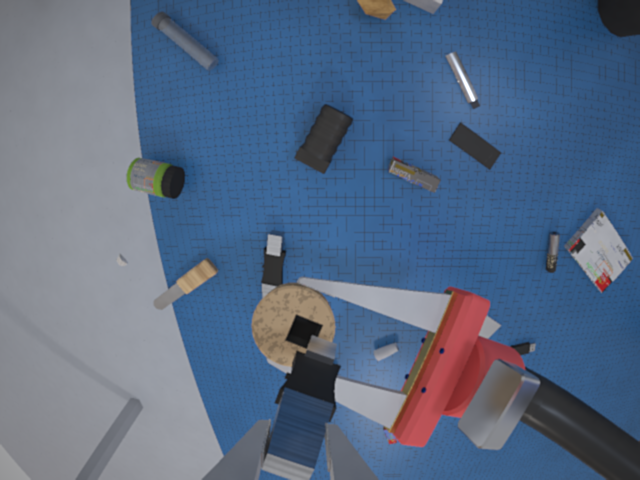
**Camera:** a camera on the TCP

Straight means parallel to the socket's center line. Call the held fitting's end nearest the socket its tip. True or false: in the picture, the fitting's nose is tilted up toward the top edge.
True
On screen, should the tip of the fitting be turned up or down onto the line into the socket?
down
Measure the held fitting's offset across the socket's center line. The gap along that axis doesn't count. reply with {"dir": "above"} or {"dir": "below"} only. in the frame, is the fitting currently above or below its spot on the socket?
{"dir": "below"}
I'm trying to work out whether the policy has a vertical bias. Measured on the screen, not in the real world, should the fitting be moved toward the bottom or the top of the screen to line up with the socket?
Top
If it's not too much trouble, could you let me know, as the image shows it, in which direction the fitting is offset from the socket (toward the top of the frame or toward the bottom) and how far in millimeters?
Toward the bottom of the frame, 9.1 mm
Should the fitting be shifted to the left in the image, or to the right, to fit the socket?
It should be shifted to the left.
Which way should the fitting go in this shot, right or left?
It should go left.
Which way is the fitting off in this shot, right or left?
It's off to the right.
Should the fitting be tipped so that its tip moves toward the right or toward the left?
Its tip should move toward the left.
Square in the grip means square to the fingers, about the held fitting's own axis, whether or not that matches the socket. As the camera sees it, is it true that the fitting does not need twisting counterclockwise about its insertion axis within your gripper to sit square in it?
No
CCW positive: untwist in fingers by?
+14.9°
